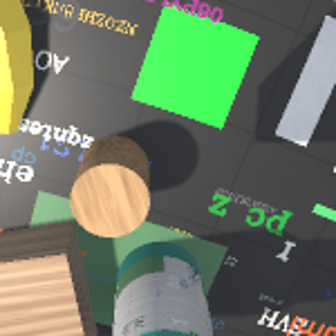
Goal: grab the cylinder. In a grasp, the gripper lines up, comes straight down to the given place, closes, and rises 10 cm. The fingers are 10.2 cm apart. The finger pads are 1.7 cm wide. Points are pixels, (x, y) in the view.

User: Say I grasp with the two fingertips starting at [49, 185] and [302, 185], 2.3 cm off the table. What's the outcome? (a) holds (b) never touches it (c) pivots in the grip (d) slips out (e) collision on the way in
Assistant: a
